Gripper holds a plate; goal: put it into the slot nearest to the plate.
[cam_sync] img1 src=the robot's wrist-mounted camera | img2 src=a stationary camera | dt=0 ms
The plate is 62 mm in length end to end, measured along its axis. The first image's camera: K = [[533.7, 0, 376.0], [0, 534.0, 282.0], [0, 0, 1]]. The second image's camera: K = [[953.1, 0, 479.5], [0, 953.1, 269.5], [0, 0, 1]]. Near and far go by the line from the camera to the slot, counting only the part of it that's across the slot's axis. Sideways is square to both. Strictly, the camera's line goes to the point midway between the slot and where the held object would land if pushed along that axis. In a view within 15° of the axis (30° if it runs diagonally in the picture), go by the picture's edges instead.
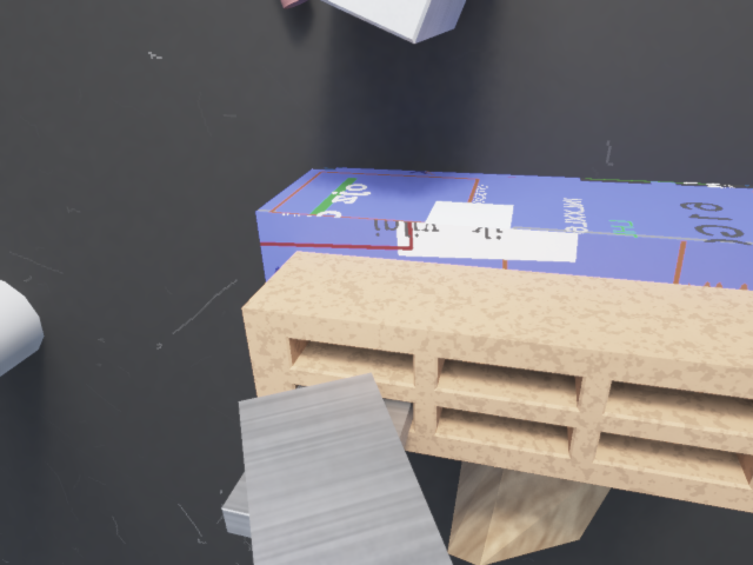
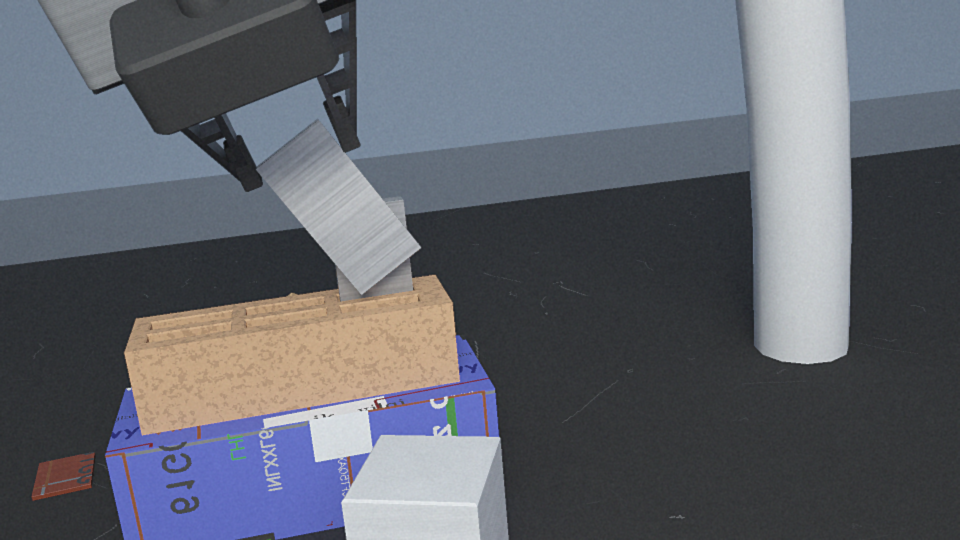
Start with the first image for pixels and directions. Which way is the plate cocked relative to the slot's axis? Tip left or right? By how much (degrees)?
Left, 29.6 deg

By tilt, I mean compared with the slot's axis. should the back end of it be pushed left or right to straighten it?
left

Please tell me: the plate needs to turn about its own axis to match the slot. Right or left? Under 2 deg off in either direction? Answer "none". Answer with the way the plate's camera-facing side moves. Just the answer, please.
none

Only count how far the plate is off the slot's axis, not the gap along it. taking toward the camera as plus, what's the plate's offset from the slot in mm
-4.0 mm

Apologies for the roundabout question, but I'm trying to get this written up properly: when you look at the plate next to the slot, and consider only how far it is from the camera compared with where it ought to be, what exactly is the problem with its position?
It's too far from the camera

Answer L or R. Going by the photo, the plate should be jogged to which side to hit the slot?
R

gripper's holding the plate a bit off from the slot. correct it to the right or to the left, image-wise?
to the right

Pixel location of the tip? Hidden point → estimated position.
(308, 397)

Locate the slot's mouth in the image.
(349, 362)

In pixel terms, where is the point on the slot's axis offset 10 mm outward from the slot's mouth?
(335, 388)

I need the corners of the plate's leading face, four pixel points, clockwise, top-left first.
(238, 400), (371, 371), (372, 394), (243, 424)

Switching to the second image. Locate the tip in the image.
(390, 269)

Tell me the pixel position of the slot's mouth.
(380, 303)

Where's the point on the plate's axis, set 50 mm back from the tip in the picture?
(308, 169)

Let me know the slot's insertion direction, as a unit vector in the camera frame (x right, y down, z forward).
[0.08, 0.95, 0.31]

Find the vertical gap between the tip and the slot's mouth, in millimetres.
12.5 mm

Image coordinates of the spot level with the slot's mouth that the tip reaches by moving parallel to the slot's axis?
(394, 299)

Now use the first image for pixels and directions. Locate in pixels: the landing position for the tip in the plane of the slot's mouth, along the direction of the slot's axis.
(327, 364)
